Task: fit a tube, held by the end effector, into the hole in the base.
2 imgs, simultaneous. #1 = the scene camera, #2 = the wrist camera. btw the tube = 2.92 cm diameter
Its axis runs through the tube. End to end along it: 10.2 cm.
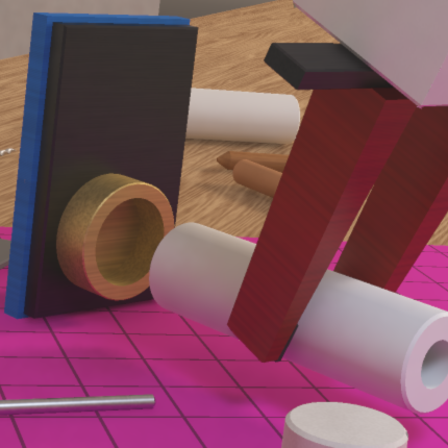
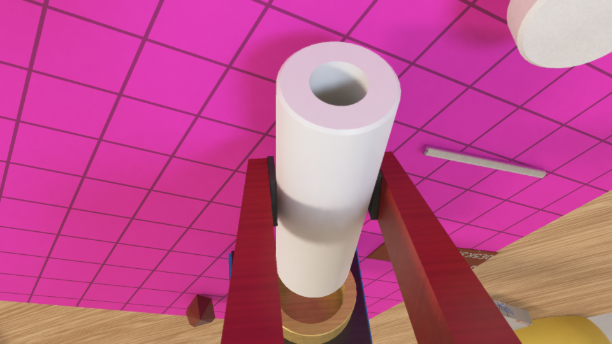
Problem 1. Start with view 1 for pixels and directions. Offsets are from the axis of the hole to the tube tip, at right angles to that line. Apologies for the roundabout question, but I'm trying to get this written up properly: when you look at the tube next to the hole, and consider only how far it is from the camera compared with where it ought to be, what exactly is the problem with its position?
It's too far from the camera
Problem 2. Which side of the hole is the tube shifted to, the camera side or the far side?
The far side, 0.7 mm.
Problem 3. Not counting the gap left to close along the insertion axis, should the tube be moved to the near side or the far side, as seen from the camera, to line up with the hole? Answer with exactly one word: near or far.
near
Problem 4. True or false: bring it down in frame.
False
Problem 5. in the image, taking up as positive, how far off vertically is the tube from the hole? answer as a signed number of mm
-1.3 mm
